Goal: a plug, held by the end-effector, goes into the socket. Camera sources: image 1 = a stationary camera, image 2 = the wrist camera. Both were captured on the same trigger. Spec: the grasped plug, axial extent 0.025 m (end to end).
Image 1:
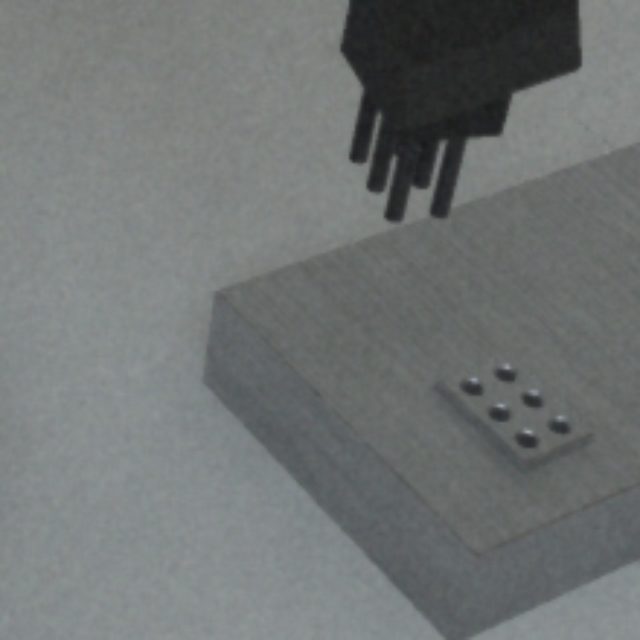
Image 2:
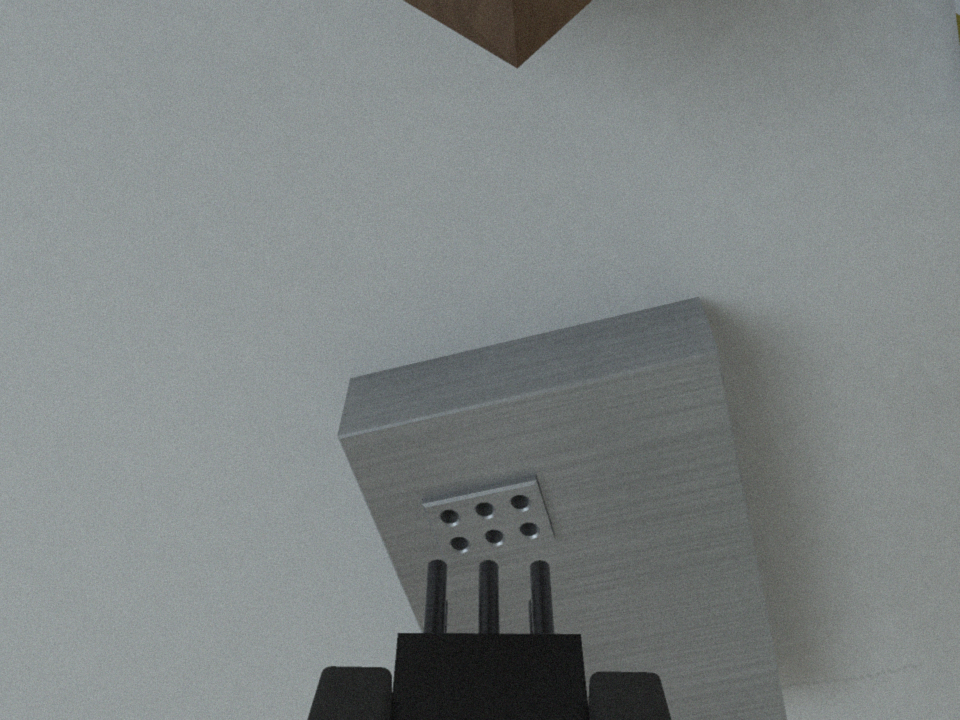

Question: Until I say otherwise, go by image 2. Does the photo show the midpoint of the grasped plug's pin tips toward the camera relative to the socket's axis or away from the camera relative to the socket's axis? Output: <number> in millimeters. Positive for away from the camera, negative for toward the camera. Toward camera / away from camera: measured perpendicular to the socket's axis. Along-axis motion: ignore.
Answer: -21.3
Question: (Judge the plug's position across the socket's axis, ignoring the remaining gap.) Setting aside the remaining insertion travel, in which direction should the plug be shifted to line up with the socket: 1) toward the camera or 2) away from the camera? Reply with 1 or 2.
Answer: 2
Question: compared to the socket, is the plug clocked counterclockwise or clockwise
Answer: clockwise
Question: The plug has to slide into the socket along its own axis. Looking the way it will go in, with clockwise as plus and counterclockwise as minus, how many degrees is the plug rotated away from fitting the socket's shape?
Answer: +15.9°
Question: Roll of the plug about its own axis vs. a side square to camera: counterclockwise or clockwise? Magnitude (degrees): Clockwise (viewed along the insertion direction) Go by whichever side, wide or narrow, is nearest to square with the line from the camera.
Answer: 0.7° clockwise
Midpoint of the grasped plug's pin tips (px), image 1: (398, 185)
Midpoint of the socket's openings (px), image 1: (516, 405)
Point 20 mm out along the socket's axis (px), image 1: (553, 271)
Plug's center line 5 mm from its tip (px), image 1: (407, 144)
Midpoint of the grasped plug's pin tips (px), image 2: (488, 585)
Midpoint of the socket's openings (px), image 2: (489, 524)
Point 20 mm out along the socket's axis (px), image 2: (488, 630)
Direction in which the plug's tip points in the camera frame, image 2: [0.00, -0.55, 0.84]
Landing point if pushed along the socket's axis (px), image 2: (490, 397)
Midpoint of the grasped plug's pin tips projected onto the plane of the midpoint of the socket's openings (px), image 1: (348, 431)
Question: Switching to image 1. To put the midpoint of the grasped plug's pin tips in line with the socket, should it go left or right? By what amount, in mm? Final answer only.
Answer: 18.2 mm right
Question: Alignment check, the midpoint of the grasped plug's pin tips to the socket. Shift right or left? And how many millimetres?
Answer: 18.2 mm right
